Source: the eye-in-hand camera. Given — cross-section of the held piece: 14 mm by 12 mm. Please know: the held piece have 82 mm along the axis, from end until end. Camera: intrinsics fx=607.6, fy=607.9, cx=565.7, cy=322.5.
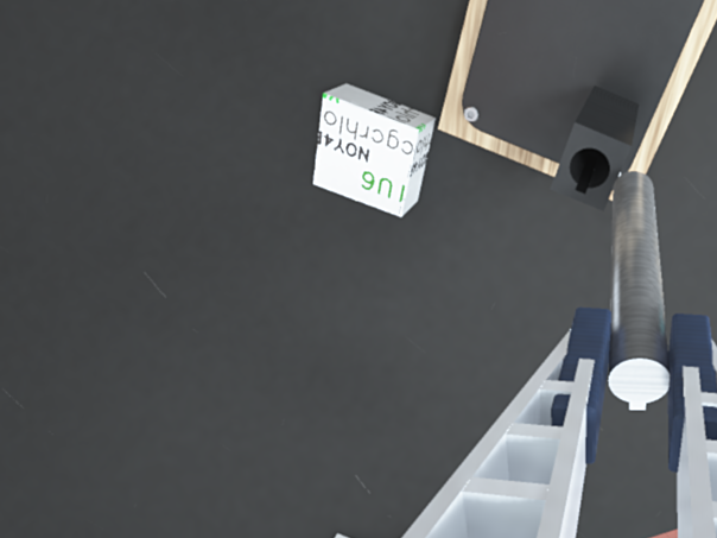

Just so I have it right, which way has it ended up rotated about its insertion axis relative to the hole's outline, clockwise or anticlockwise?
Anticlockwise
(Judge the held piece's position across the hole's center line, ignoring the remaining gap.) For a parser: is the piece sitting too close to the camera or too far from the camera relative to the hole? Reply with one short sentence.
It is too far from the camera.
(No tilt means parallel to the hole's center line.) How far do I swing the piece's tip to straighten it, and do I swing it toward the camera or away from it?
7°, away from the camera
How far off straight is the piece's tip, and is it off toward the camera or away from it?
7°, toward the camera
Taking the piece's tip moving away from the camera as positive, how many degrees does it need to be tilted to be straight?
7°
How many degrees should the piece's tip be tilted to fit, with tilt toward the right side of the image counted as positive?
5°
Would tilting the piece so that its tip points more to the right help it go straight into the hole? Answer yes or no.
yes
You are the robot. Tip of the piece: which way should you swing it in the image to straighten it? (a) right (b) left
a
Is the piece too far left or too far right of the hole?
right
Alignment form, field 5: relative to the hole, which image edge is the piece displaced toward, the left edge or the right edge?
Right edge
